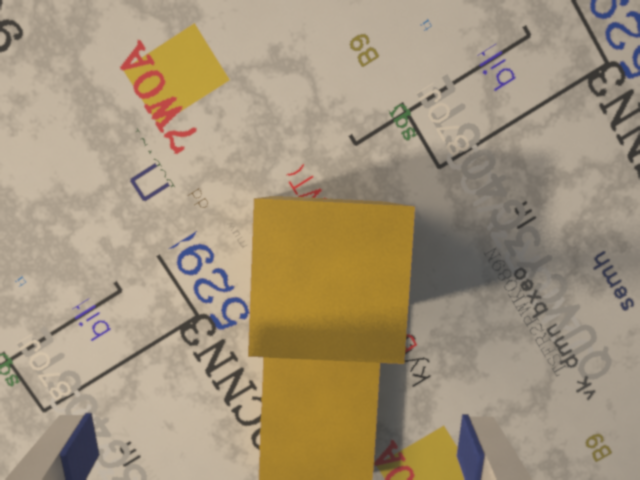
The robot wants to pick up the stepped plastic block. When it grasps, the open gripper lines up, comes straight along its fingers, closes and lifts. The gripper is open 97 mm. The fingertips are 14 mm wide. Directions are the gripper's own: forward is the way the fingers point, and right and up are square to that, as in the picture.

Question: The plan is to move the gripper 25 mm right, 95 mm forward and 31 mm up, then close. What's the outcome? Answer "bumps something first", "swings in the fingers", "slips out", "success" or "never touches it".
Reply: success

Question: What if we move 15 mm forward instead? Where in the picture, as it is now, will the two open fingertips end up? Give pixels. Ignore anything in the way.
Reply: (117, 396) and (445, 397)

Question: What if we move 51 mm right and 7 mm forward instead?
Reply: (287, 417) and (632, 418)
